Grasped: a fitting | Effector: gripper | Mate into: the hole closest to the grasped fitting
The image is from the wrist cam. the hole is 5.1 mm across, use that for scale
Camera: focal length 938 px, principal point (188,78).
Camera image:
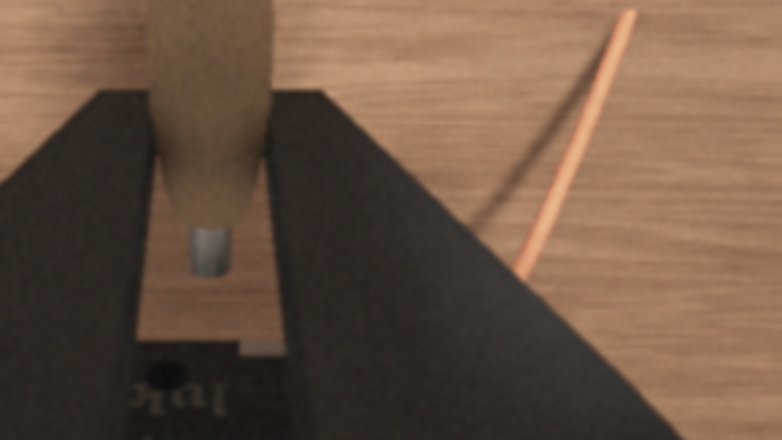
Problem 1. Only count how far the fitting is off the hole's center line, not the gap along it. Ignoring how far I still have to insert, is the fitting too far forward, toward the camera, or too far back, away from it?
It's too far back.
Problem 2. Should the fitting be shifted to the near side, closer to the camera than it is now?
Yes
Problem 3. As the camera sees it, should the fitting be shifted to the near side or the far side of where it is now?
the near side
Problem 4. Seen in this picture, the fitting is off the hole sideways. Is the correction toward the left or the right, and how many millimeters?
Toward the left, 4.6 mm
